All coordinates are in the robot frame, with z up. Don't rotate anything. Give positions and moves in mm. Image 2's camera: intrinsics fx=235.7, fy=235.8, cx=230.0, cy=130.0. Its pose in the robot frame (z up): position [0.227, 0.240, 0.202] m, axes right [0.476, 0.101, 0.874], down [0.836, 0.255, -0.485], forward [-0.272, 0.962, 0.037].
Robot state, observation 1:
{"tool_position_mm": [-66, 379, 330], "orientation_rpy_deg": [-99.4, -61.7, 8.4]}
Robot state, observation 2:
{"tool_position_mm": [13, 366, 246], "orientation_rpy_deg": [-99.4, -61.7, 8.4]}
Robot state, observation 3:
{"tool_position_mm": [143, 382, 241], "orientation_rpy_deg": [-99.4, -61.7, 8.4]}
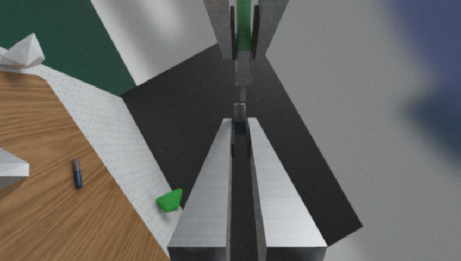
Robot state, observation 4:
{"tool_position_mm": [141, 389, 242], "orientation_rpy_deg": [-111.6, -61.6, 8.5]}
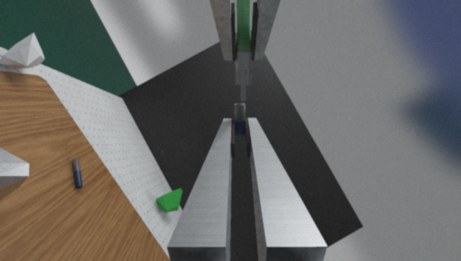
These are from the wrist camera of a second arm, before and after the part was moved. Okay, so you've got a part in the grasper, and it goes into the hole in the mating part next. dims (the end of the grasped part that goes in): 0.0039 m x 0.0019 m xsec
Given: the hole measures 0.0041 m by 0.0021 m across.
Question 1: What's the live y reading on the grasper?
389
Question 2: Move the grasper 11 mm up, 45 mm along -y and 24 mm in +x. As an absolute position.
[165, 344, 253]
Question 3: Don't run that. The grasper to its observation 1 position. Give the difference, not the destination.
[-207, -10, 88]
